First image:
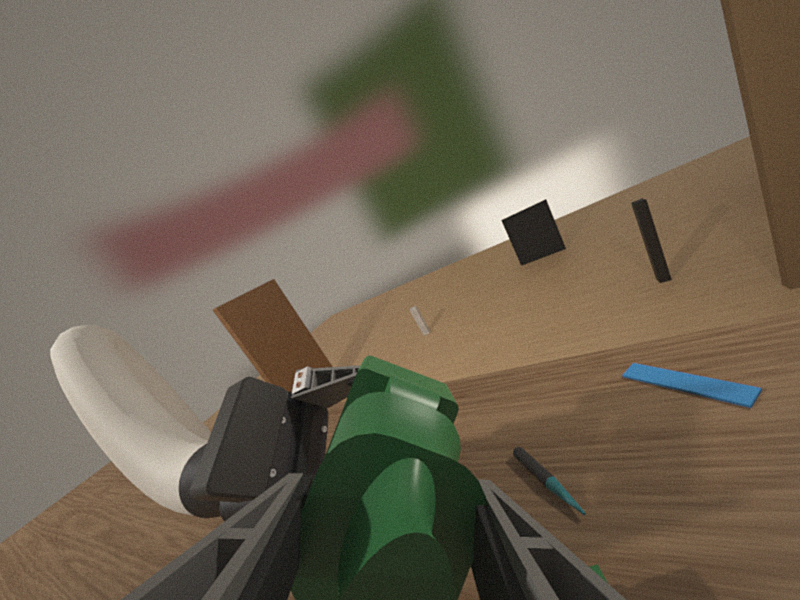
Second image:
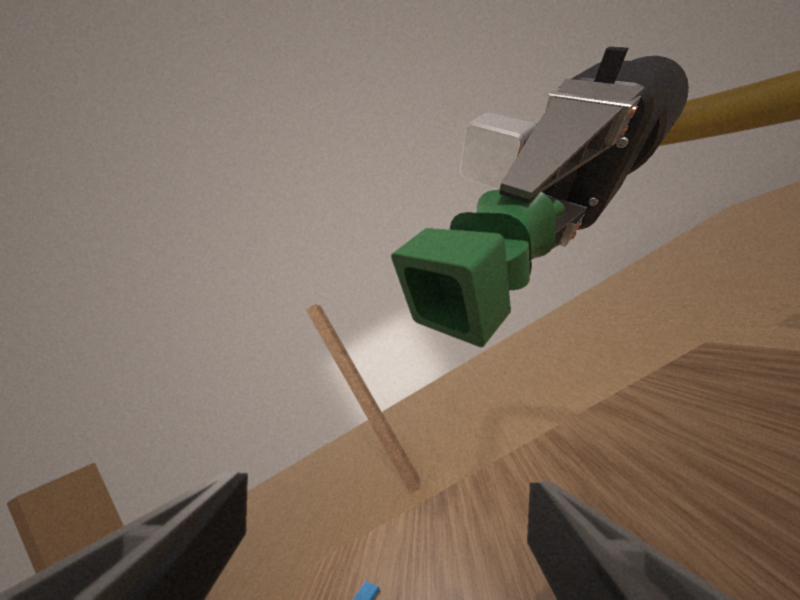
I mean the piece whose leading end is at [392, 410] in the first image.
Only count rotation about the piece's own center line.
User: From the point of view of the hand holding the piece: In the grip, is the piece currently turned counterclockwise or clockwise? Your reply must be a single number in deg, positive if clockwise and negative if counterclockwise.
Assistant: 19

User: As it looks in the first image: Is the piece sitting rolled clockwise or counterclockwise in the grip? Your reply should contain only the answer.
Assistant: clockwise
